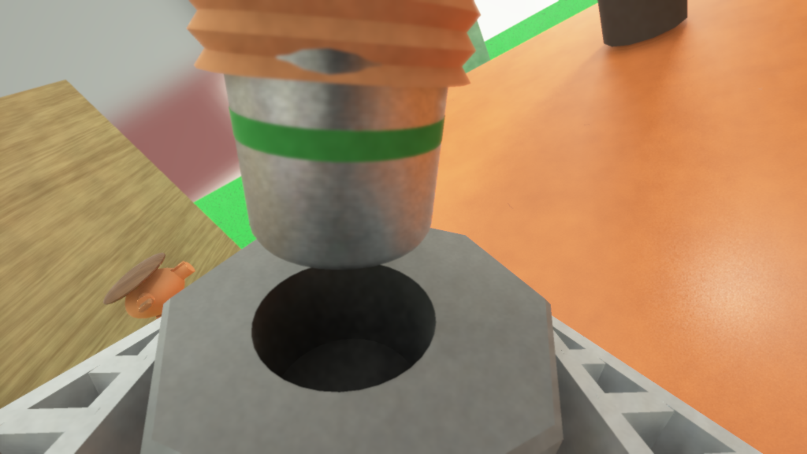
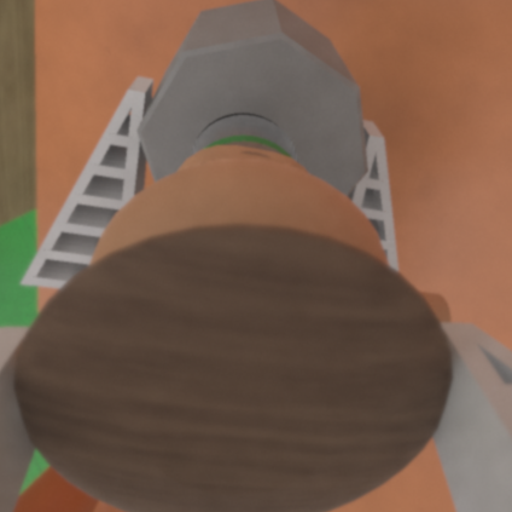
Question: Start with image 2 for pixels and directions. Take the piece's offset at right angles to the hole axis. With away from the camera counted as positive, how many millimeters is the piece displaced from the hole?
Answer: -5.9 mm
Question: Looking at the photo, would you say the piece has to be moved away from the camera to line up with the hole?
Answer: Yes
